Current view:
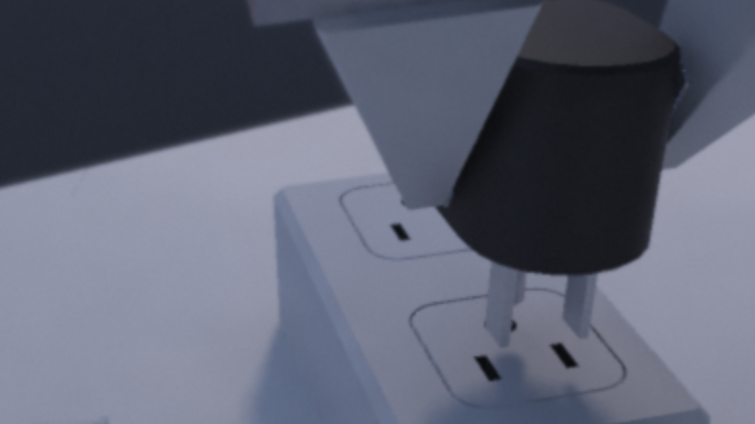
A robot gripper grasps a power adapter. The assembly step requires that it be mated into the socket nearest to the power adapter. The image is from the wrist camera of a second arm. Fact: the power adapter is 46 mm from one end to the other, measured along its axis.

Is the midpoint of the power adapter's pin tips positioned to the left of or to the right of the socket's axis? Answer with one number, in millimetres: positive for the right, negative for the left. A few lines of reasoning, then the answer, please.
Tip at (522, 317), socket at (513, 344)
Gap along the axis ≈ 6.6 mm
Pushed straight in, it lands at (520, 353)
Its miss has a component of 7.2 px to the right
Scale that way ≈ 6.4 px/mm
Offset = 7.2 / 6.4 = 1.1 mm
Answer: 1.1
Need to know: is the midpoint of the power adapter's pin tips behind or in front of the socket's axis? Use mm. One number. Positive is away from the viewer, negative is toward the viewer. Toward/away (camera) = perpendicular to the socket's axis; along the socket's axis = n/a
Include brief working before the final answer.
Tip at (522, 317), socket at (513, 344)
Gap along the axis ≈ 6.6 mm
Pushed straight in, it lands at (520, 353)
Its miss has a component of 8.4 px toward the viewer
Scale that way ≈ 3.5 px/mm
Offset = 8.4 / 3.5 = 2.4 mm
Answer: -2.4
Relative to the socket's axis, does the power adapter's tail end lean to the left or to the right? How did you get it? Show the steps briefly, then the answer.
Tip at (522, 317)
30 mm back along its center line: (544, 136)
If it were straight, that would be at (535, 140)
The difference has a component of 8.7 px to the right
At about 7.11 px/mm, that's 8.7 / 7.11 = 1.2 mm
Its tail end leans asin(1.2 / 30) = 2° that way, so its tip points to the left
Answer: right
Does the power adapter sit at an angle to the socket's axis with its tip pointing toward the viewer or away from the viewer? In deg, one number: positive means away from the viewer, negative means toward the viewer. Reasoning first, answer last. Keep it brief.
If it were straight, the power adapter would be seen about 58° from end-on
It's seen about 61° from end-on
Its tail end leans 61 - 58 = 3° away from the viewer, so its tip points toward the viewer
Answer: -3
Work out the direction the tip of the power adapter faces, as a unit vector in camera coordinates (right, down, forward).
[-0.02, 0.89, 0.46]
